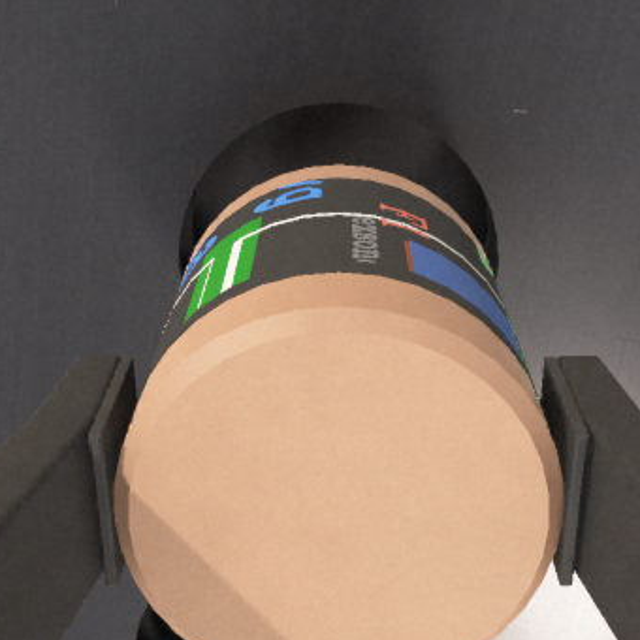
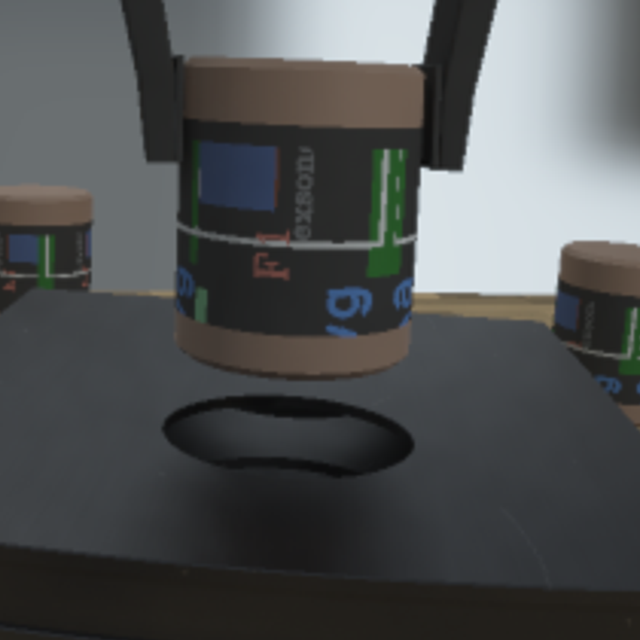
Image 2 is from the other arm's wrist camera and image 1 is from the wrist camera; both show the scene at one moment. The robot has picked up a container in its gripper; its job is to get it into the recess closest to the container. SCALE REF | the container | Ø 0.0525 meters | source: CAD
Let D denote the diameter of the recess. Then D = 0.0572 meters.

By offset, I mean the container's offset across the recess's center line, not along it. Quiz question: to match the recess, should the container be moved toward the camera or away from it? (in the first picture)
Toward it

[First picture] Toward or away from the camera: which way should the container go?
Toward the camera

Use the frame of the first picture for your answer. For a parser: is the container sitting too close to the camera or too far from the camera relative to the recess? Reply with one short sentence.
It is too far from the camera.
